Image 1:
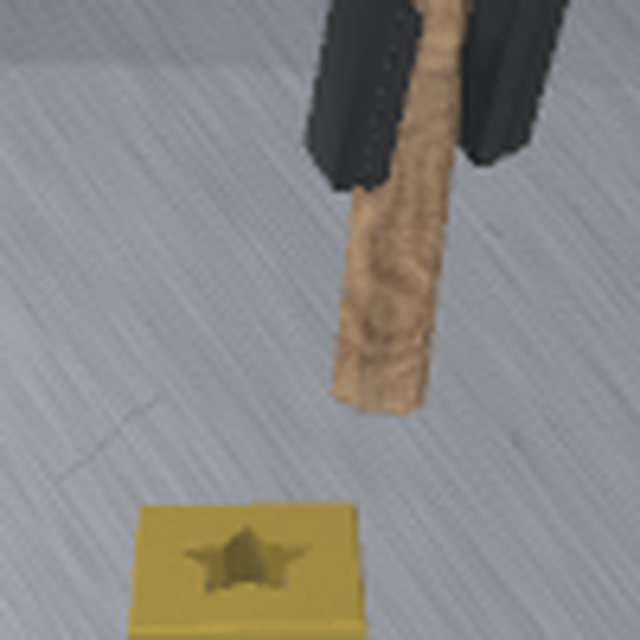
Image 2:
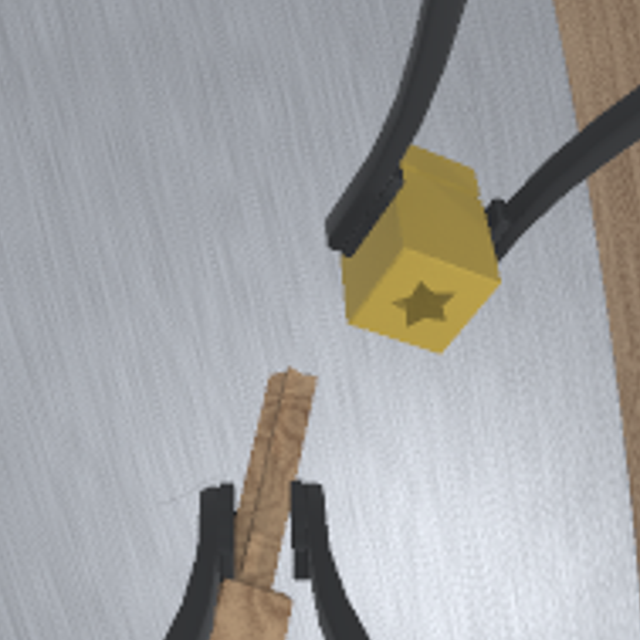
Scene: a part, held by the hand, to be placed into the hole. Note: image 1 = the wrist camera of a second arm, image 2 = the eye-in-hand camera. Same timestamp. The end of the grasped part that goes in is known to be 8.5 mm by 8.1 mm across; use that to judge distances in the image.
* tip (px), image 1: [378, 408]
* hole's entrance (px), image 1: [247, 561]
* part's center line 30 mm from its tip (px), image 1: [416, 72]
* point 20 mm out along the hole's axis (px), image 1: [240, 335]
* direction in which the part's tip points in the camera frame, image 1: [-0.10, 0.94, 0.33]
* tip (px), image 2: [295, 377]
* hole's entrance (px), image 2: [423, 305]
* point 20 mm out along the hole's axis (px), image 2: [438, 399]
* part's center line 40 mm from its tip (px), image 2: [246, 595]
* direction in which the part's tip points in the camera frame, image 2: [0.21, -0.89, 0.40]
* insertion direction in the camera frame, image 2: [-0.01, -0.81, 0.59]
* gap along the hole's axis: 0.11 cm
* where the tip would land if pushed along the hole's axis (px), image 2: [295, 372]
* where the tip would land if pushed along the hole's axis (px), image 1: [378, 419]

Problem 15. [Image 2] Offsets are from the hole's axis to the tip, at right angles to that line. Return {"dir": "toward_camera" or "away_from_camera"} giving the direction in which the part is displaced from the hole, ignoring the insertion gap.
{"dir": "away_from_camera"}

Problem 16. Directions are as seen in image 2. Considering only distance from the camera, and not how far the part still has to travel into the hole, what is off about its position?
It is too far from the camera

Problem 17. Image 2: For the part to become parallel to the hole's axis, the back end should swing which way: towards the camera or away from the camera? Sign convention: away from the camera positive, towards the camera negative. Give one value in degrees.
-10

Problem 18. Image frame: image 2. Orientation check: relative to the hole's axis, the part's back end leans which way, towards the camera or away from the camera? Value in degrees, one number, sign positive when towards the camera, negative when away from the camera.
-10

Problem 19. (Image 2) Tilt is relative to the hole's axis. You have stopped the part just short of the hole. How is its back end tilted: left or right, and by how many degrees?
Left, 14°

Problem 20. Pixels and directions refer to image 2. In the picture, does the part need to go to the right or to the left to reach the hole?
It needs to go to the right.

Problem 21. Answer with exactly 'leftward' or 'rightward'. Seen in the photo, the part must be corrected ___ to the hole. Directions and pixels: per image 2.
rightward

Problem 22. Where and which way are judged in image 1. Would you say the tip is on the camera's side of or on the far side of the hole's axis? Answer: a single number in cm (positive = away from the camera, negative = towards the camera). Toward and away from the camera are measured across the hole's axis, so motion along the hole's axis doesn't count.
2.35

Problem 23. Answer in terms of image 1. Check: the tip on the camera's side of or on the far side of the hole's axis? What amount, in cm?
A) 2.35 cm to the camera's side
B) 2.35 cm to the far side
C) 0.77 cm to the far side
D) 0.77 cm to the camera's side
B

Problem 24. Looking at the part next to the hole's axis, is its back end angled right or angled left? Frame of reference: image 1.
right

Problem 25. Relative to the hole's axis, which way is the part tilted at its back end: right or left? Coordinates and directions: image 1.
right
